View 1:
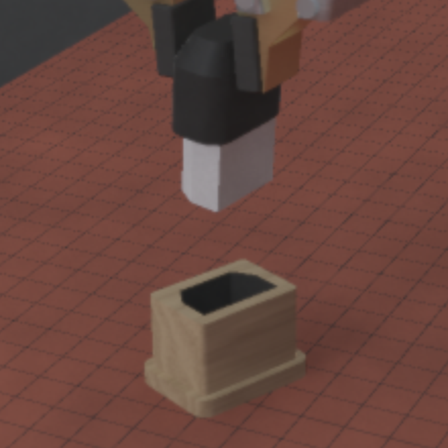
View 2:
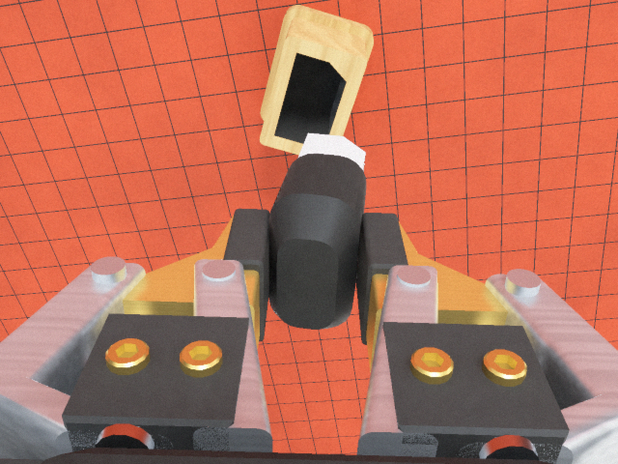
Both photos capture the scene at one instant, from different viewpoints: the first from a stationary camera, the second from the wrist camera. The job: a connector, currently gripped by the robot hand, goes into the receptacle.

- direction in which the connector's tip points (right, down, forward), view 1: [0.00, 0.90, 0.43]
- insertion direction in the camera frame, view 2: [0.06, -0.53, 0.84]
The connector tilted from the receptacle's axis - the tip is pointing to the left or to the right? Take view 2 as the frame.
right
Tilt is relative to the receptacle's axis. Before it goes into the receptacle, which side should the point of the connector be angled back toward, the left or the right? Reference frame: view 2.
It should be angled back toward the left.
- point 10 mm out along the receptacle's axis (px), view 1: (222, 249)
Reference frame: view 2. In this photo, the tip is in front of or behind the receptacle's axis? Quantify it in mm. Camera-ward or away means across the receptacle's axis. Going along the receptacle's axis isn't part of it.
behind, 9.0 mm
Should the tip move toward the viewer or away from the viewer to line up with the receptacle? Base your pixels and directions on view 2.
toward
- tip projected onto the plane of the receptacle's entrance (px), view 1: (225, 267)
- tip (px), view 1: (223, 188)
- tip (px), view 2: (334, 179)
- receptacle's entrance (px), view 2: (311, 103)
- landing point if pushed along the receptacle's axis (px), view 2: (336, 141)
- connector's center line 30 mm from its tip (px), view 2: (314, 256)
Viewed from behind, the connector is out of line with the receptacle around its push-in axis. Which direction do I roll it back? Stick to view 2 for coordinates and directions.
Clockwise
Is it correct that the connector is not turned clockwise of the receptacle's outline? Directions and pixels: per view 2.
Yes
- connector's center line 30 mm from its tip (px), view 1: (228, 64)
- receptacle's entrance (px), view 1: (223, 290)
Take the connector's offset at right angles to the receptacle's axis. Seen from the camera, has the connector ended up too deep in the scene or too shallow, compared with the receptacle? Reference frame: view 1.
Too deep
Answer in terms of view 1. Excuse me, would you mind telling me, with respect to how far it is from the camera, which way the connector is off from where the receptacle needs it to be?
Too far from the camera
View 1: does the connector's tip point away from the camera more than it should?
yes
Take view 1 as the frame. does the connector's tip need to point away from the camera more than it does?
no
